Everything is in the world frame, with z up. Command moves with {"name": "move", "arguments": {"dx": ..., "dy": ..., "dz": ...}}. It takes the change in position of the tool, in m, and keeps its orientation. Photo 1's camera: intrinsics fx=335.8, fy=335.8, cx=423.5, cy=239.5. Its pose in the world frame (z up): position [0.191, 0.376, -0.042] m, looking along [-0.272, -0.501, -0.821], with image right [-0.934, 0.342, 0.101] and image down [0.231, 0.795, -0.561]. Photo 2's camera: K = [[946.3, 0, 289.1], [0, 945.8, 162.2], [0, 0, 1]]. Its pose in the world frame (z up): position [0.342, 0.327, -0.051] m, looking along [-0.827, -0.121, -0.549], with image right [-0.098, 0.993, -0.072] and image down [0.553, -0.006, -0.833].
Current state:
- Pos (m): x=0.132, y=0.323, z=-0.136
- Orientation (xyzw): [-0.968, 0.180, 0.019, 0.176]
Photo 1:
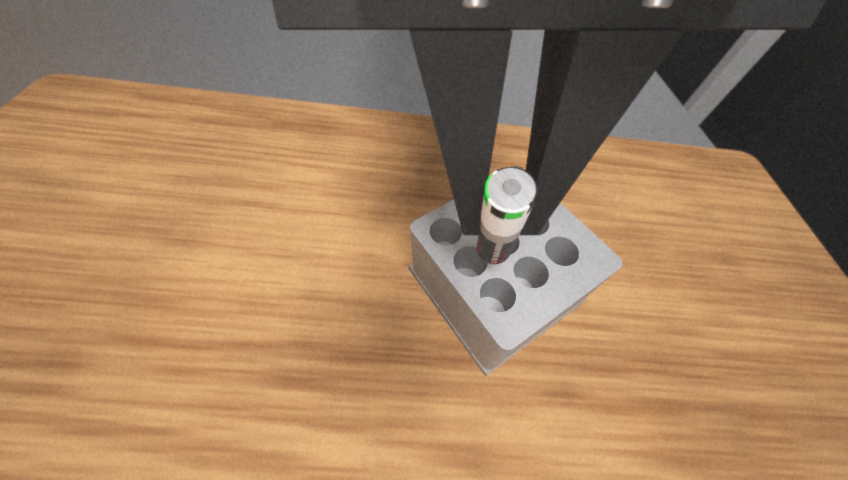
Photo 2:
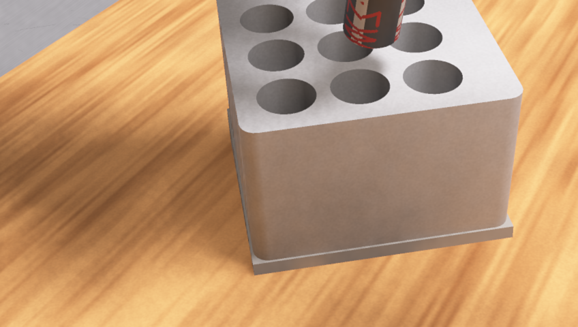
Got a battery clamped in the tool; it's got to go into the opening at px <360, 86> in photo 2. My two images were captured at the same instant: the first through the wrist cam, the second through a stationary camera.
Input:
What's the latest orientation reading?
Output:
[-0.968, 0.180, 0.019, 0.176]
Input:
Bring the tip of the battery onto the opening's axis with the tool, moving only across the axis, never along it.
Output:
{"name": "move", "arguments": {"dx": 0.008, "dy": -0.003, "dz": -0.001}}
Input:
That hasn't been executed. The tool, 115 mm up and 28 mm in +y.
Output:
{"name": "move", "arguments": {"dx": 0.000, "dy": 0.028, "dz": 0.115}}
